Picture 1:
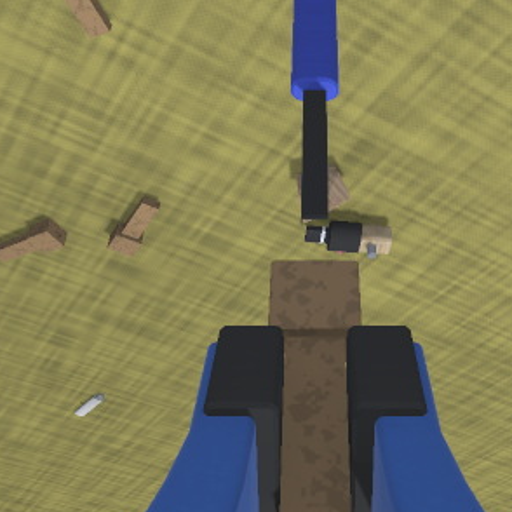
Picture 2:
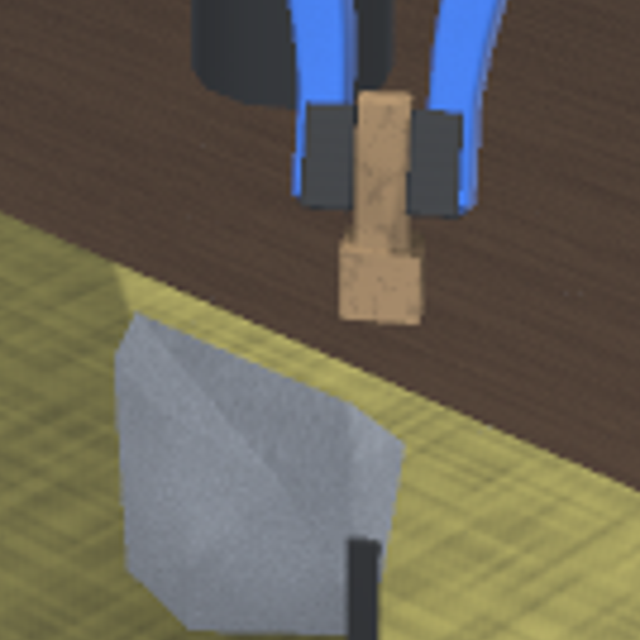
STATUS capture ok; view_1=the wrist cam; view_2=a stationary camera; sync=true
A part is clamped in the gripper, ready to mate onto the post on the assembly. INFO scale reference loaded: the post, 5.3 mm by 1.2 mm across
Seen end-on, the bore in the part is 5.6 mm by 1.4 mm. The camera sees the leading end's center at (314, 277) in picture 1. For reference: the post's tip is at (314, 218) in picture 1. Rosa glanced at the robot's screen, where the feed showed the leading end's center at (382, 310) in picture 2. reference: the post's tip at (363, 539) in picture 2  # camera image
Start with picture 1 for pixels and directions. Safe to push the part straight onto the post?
No. Move the part 19.6 mm farther from the camera. Then slide it straight on.
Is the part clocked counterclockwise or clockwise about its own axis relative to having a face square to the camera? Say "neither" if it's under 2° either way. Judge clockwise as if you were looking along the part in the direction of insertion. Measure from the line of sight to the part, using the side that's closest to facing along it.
neither
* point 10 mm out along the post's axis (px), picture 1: (314, 259)
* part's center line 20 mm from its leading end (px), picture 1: (315, 400)
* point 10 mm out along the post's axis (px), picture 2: (364, 481)
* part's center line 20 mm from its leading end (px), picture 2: (383, 193)
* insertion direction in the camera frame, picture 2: [0.00, 0.97, 0.26]
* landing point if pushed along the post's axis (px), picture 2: (380, 475)
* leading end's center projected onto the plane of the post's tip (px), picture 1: (314, 144)
